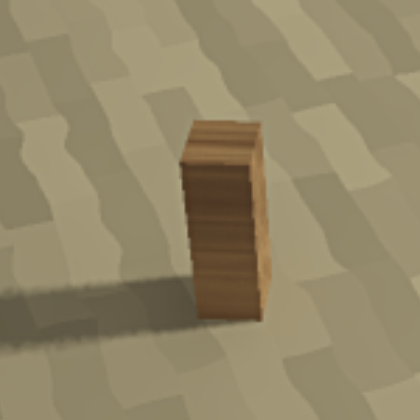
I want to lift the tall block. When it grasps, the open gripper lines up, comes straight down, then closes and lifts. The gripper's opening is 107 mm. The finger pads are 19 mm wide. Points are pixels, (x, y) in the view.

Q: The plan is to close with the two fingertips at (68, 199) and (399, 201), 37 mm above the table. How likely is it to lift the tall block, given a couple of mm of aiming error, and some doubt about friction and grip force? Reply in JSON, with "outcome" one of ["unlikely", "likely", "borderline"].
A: {"outcome": "likely"}
